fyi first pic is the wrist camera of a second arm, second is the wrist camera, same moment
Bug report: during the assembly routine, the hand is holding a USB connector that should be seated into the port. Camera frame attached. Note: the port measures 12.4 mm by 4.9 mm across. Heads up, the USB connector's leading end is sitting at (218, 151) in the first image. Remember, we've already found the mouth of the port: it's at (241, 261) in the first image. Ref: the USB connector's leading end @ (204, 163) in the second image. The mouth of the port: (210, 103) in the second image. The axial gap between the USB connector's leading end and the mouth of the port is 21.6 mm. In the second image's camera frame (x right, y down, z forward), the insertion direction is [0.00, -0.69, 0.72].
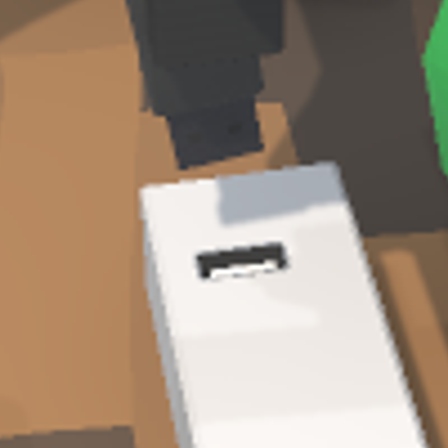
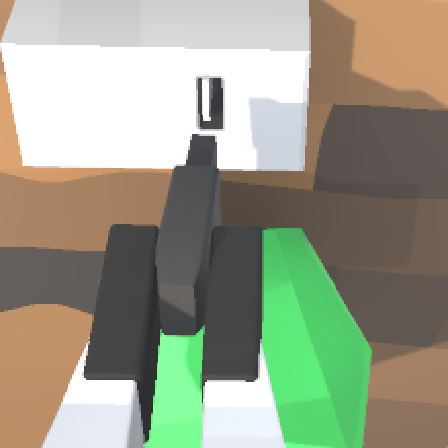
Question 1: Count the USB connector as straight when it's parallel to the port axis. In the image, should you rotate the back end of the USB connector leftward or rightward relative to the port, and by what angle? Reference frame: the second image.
Rightward, 3°

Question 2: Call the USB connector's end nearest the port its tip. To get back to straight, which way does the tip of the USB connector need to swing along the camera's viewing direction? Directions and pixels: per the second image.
Toward the camera

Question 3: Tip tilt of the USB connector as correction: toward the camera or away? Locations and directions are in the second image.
As correction, the tip should be tilted 8° toward the camera.

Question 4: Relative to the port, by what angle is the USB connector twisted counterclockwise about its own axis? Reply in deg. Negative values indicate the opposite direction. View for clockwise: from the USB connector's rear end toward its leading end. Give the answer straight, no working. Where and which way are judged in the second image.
1

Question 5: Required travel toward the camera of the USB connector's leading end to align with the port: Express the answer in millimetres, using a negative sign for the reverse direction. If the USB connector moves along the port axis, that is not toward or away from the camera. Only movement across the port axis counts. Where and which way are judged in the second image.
-2.9
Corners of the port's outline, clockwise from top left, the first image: (196, 255), (280, 243), (287, 267), (202, 279)
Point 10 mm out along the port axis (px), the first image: (241, 211)
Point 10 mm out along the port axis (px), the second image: (207, 135)
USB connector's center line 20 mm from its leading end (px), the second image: (193, 227)
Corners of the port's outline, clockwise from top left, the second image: (196, 77), (222, 77), (223, 128), (198, 128)
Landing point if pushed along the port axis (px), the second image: (211, 91)
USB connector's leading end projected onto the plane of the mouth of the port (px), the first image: (221, 262)

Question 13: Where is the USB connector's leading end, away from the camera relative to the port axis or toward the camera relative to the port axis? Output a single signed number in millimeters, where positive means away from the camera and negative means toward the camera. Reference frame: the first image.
-0.2

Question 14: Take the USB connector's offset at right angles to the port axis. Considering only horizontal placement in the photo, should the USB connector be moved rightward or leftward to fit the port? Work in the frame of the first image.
It should be moved rightward.

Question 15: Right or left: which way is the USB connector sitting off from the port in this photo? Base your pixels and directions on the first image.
left
